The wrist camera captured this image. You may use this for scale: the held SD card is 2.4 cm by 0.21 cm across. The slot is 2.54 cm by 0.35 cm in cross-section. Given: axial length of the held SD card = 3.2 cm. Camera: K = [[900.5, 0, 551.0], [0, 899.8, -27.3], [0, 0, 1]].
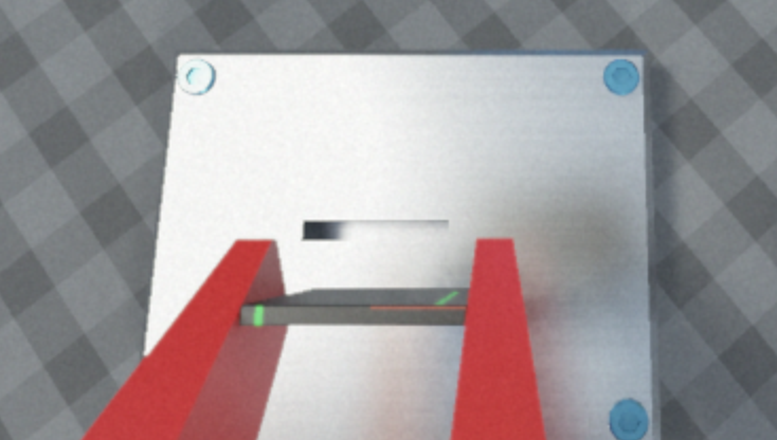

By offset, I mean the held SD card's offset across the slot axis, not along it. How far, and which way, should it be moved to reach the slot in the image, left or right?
9 mm left
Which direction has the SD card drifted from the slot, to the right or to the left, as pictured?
It has drifted to the right.
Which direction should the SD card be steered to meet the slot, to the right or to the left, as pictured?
It should be steered to the left.
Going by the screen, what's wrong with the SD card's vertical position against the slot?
It's low
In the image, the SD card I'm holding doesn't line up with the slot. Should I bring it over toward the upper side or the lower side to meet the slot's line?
upper
